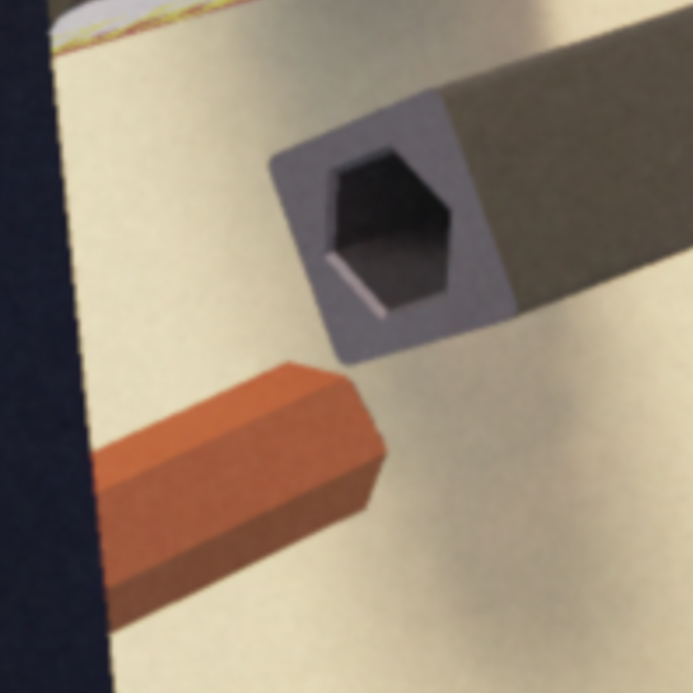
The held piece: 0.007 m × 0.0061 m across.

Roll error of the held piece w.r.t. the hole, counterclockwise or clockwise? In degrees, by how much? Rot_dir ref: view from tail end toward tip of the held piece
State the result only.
21° clockwise
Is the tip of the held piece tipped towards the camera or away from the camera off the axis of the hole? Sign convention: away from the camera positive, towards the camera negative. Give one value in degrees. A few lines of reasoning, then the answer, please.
If it were straight, the held piece would be seen about 49° from end-on
It's seen about 54° from end-on
Its tail end leans 54 - 49 = 5° away from the camera, so its tip points towards the camera
=> -5
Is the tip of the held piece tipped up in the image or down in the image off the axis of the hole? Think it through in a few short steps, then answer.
Tip at [335, 430]
10 mm back along its center line: [149, 519]
If it were straight, that would be at [153, 502]
The difference has a component of 14.6 px down in the image
At about 24.83 px/mm, that's 14.6 / 24.83 = 0.6 mm
Its tail end leans asin(0.6 / 10) = 3° that way, so its tip points up in the image
=> up
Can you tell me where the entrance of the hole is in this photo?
[386, 234]
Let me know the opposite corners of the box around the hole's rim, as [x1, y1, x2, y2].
[329, 155, 445, 310]
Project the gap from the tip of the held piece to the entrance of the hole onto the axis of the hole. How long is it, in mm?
6.2 mm
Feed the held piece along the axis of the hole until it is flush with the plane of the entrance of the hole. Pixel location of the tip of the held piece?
[441, 388]
